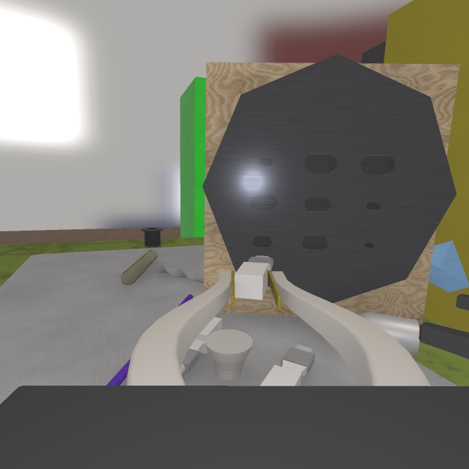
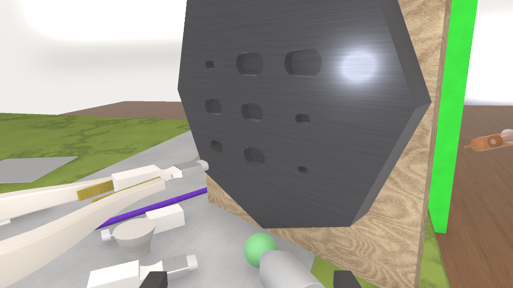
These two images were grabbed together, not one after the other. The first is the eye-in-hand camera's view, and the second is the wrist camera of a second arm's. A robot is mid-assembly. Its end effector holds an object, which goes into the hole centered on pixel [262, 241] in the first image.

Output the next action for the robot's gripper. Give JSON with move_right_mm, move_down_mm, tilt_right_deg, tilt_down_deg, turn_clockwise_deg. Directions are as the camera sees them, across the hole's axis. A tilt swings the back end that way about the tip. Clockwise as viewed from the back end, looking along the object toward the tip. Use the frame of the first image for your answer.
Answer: {"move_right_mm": 0.0, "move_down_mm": -11.5, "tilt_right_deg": 9, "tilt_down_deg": 1, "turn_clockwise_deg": 1}
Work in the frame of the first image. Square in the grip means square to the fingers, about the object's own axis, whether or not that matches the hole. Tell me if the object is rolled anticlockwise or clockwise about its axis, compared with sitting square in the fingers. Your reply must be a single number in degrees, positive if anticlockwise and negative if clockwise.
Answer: 0
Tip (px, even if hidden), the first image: [262, 259]
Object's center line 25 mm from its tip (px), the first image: [257, 268]
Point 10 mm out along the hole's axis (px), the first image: [262, 244]
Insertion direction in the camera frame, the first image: [0.06, -0.17, 0.98]
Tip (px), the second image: [204, 164]
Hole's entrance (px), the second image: [216, 146]
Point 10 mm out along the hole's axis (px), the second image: [205, 149]
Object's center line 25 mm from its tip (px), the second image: [172, 172]
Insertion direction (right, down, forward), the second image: [0.71, -0.23, 0.67]
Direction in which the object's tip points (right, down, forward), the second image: [0.81, -0.19, 0.56]
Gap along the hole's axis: 12.4 mm
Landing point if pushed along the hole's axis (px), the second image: [218, 160]
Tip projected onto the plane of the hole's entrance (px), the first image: [262, 255]
